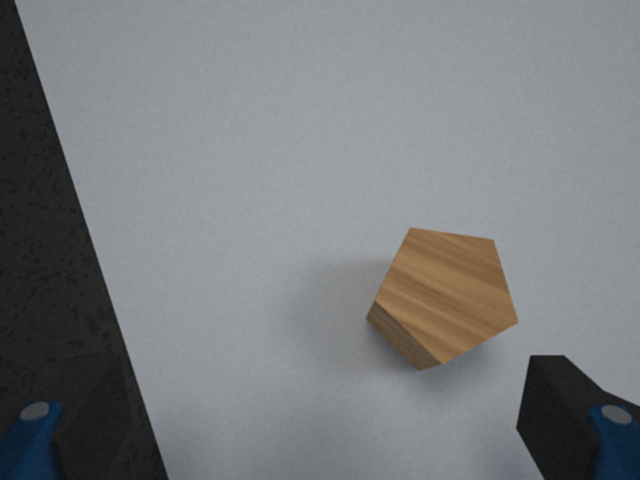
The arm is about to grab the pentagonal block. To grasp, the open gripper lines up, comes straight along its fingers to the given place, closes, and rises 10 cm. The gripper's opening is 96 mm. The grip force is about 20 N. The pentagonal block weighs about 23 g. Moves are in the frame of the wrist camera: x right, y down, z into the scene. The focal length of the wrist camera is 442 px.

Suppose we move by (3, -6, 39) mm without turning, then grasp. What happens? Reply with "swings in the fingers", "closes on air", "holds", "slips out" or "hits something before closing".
hits something before closing

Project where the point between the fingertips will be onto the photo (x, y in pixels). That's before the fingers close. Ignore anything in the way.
(332, 333)

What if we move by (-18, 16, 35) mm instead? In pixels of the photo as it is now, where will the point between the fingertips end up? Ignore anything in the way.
(268, 406)

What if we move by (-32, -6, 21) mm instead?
(212, 345)

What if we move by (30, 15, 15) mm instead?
(432, 428)

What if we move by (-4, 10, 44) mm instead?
(311, 376)
